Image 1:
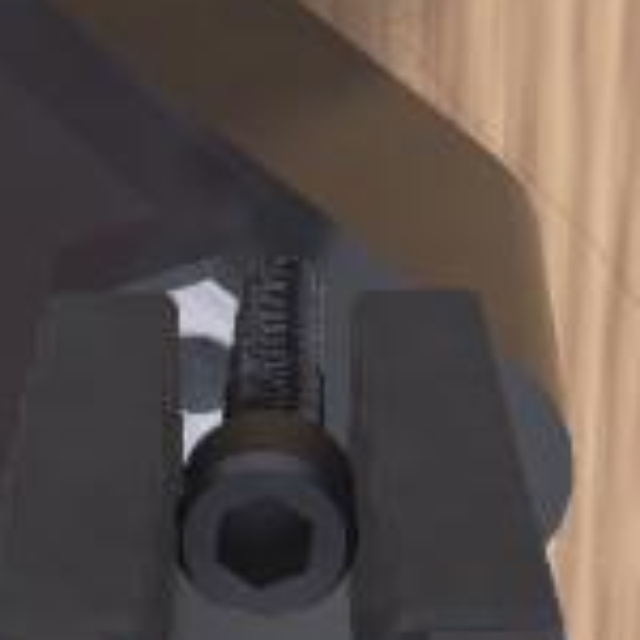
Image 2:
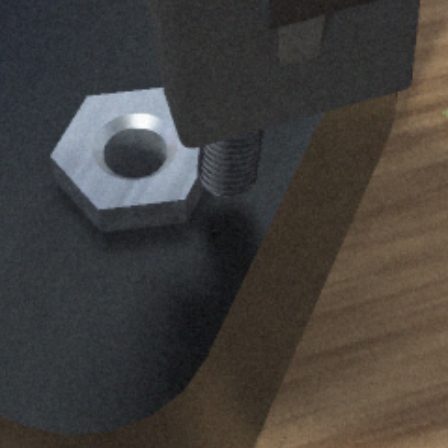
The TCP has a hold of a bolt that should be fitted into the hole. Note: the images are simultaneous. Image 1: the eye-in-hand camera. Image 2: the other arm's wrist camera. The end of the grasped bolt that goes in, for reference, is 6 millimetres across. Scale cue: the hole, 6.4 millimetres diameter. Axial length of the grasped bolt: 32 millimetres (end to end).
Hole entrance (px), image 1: (195, 382)
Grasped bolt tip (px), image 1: (281, 292)
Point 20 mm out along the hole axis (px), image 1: (145, 554)
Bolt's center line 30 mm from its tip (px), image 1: (266, 521)
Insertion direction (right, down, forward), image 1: [0.09, -0.33, 0.94]
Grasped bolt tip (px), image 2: (226, 174)
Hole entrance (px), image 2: (134, 146)
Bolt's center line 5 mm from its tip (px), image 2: (231, 143)
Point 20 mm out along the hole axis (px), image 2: (118, 2)
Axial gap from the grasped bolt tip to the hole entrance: 0.4 mm
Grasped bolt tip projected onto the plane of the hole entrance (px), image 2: (226, 176)
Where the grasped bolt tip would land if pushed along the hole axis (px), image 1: (282, 290)
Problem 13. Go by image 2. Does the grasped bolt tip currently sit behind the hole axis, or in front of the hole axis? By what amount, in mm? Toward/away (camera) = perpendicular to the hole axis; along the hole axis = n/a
In front, 4.6 mm
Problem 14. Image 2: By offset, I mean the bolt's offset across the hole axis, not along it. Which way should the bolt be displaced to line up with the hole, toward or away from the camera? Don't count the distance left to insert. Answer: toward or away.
away
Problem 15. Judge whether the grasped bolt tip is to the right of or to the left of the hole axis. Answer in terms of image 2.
Right
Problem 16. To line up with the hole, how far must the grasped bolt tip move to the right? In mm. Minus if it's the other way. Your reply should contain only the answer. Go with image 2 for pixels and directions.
-8.8
